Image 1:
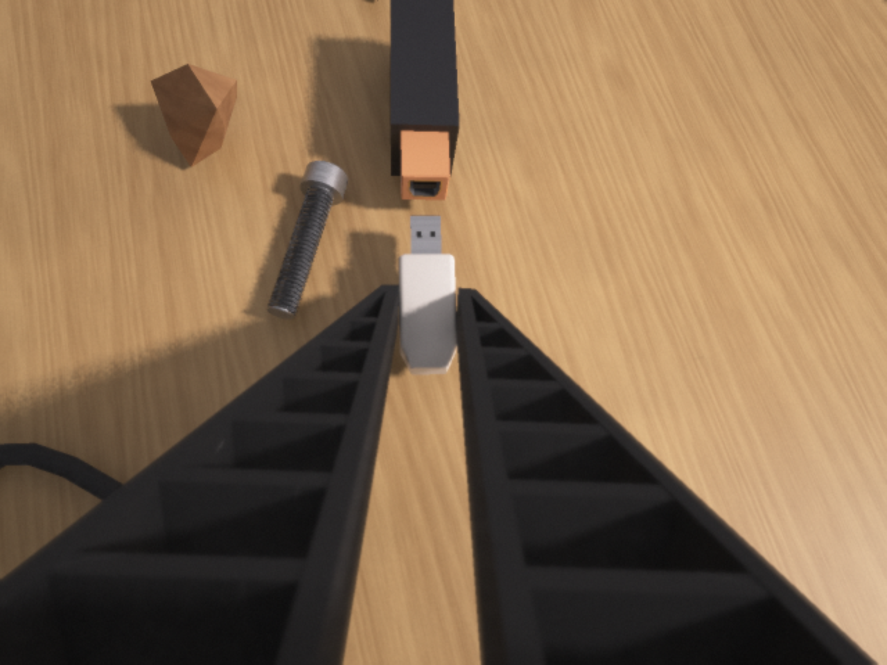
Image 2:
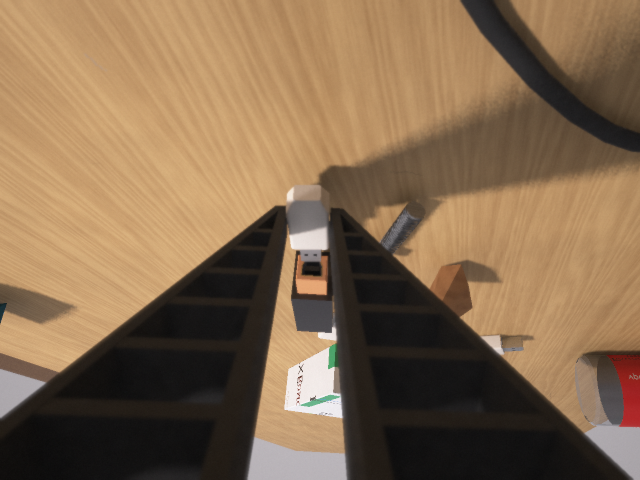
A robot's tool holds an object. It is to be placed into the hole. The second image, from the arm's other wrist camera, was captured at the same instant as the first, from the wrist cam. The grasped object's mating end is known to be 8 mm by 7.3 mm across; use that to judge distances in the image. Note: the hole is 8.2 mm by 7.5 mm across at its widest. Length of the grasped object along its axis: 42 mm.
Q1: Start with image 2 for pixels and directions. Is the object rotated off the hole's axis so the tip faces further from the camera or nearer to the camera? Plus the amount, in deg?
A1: 0°
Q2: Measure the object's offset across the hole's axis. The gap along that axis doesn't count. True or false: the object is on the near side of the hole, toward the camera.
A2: False
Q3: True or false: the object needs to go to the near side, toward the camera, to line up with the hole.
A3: True
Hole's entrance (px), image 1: [424, 188]
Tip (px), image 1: [425, 221]
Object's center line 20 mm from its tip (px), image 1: [426, 289]
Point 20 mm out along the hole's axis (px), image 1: [426, 254]
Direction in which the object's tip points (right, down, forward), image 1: [-0.03, -0.95, 0.32]
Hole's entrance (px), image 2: [312, 267]
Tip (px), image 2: [311, 253]
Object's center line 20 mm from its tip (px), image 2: [309, 228]
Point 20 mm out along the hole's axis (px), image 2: [310, 244]
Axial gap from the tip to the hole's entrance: 9.2 mm
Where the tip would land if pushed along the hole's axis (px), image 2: [312, 263]
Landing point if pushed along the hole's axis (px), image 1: [424, 192]
